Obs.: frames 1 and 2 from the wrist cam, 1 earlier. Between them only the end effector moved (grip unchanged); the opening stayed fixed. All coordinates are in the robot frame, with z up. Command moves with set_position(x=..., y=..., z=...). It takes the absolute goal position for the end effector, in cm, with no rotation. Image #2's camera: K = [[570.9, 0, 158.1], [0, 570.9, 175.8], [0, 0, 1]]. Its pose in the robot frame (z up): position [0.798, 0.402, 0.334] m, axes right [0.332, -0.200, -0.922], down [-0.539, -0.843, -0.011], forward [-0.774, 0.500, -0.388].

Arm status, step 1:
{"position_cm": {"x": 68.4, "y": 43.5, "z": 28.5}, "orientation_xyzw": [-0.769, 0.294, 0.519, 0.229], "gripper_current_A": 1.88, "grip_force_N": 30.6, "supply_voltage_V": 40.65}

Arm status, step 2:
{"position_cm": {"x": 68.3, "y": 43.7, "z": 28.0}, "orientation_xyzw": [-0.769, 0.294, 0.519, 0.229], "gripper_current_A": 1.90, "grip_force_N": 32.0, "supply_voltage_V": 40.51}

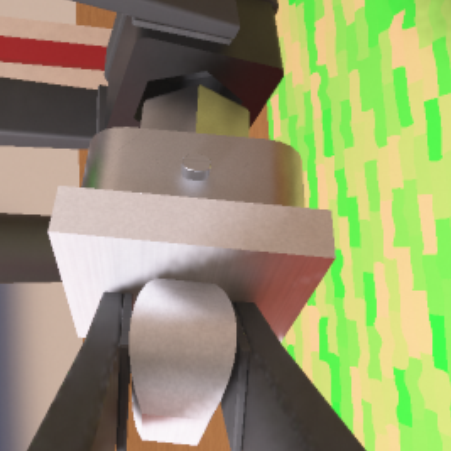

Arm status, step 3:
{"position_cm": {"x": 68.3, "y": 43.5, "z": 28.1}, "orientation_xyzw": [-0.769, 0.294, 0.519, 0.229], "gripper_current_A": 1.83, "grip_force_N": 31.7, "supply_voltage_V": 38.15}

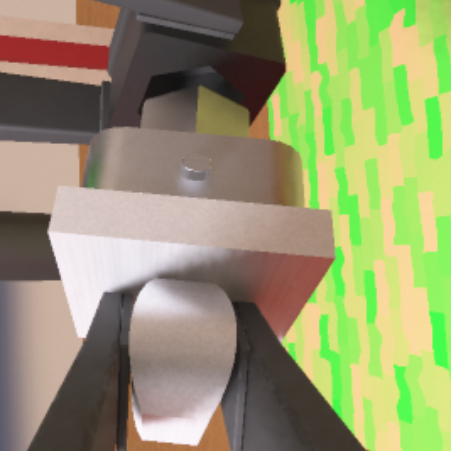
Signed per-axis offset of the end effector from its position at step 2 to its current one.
{"x": 0.0, "y": -0.2, "z": 0.1}
